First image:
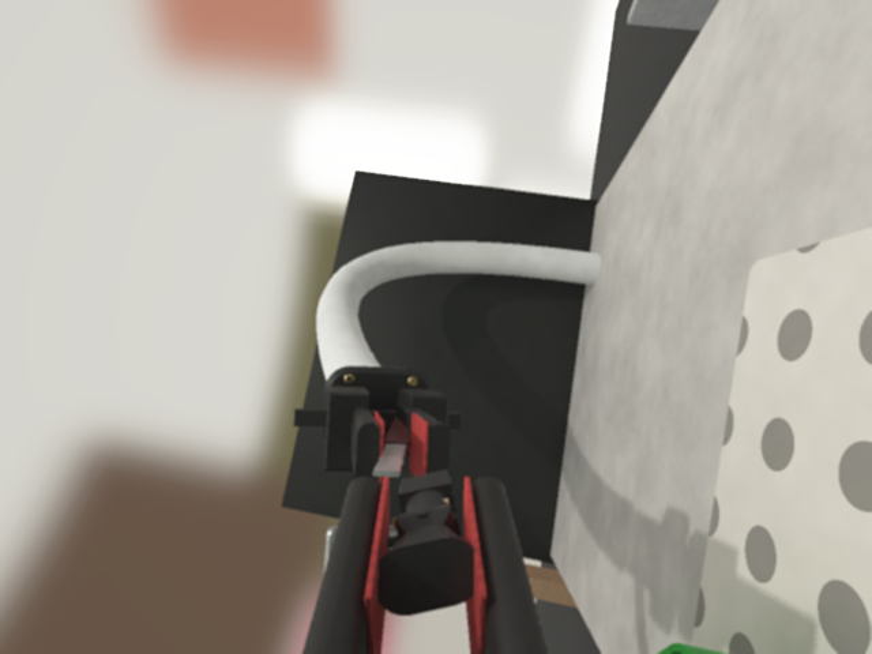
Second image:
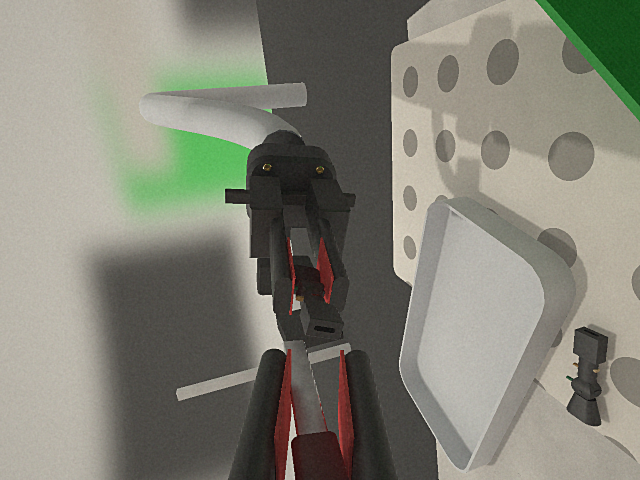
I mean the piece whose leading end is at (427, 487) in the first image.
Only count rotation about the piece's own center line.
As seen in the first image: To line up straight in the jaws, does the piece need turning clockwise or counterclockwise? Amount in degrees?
12° clockwise
